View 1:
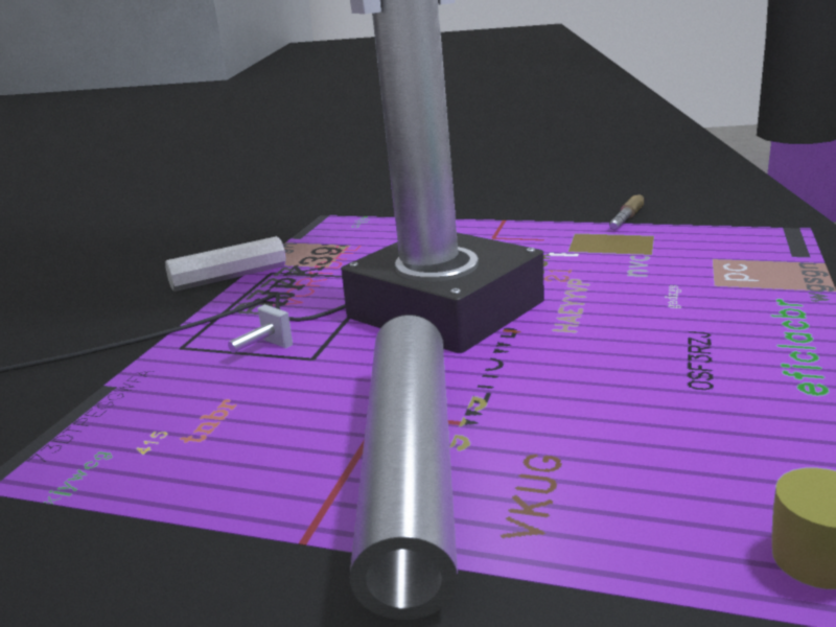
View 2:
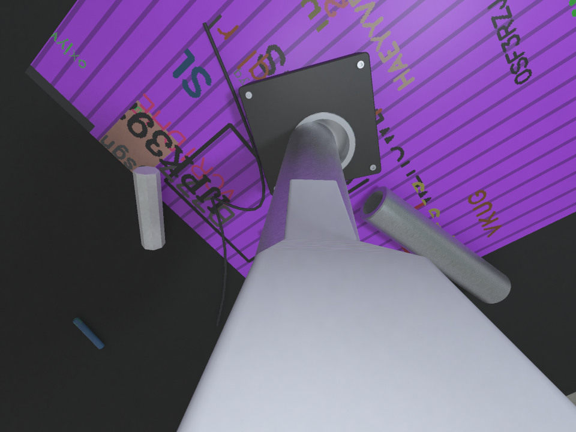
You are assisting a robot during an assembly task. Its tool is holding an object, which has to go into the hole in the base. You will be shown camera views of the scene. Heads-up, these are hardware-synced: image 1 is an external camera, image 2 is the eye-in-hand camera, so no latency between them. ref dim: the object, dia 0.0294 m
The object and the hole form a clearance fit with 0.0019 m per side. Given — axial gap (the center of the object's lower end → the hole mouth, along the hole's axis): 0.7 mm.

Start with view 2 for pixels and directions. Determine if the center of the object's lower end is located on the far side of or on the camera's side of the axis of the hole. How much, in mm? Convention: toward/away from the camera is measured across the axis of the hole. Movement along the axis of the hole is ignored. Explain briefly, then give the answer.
View 2: tip at (311, 146), hole at (322, 146)
View 1: tip at (428, 254), hole at (436, 260)
Let g be the gap along the axis, d the offset away from view 2's camera, and s the offset to the right in view 2
s ≈ -6.6 mm
In view 2 it looks -2.0 mm out along the axis: 0.27 g + 0.96 d + 0.06 s = -2.0
In view 1 it looks 2.7 mm out along the axis: 0.93 g - 0.26 d - 0.24 s = 2.7
Solving: g = 0.7 mm, d = -1.9 mm
Answer: Camera's side, 1.9 mm
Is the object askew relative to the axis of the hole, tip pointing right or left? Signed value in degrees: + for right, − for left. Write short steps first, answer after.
Tip at (311, 146)
50 mm back along its center line: (311, 175)
If it were straight, that would be at (315, 175)
The difference has a component of 4.1 px left
At about 2.14 px/mm, that's 4.1 / 2.14 = 1.9 mm
Its back end leans asin(1.9 / 50) = 2° that way, so its tip points right
Answer: 2
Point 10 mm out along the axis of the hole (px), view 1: (435, 240)
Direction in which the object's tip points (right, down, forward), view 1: [0.10, 0.92, 0.39]
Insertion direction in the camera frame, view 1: [0.07, 0.91, 0.42]
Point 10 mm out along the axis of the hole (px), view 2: (323, 151)
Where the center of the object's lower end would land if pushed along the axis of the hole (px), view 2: (311, 145)
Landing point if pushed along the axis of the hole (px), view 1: (428, 256)
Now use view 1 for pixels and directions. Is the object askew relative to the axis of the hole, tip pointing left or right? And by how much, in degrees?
Right, 1 degree
